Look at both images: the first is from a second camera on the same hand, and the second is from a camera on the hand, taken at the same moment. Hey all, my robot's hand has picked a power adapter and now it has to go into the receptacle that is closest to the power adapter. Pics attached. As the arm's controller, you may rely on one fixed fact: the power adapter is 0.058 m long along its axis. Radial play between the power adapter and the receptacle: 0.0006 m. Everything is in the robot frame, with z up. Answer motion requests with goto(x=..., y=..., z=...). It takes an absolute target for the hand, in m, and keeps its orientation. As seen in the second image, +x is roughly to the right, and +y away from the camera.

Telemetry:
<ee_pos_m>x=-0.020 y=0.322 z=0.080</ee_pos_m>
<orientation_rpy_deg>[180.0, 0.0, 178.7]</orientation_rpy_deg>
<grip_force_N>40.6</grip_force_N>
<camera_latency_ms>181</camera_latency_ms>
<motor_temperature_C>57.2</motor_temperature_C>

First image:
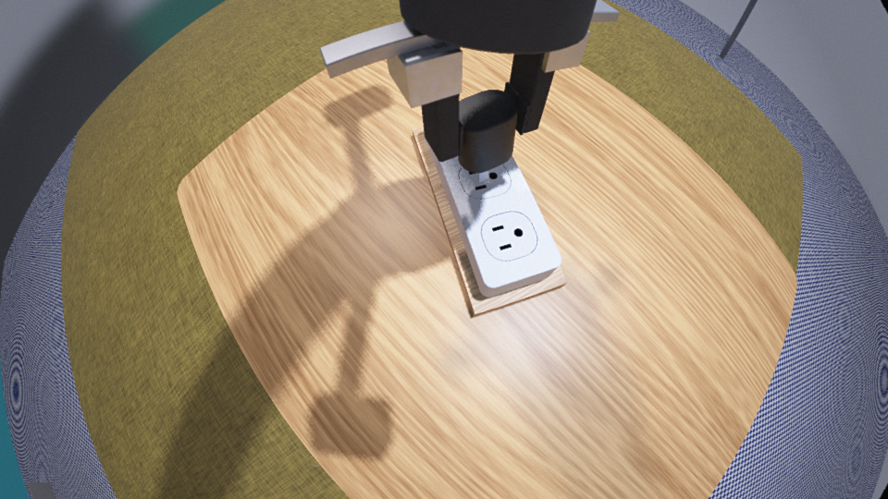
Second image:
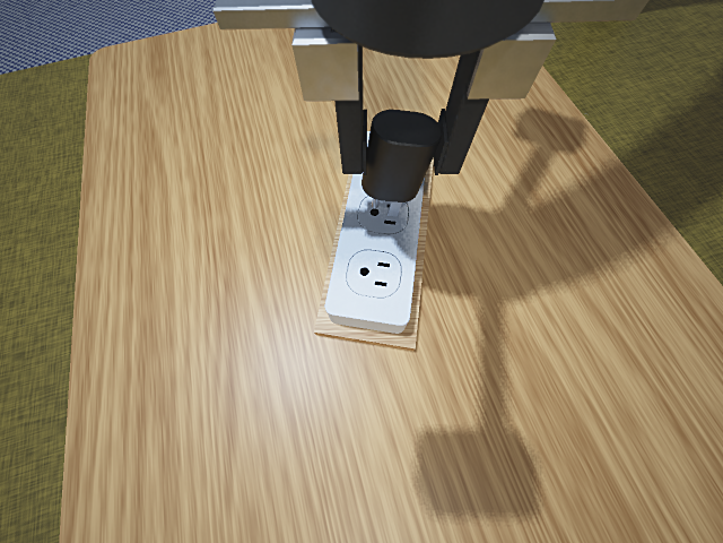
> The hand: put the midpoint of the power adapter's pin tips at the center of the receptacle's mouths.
goto(x=-0.020, y=0.323, z=0.071)
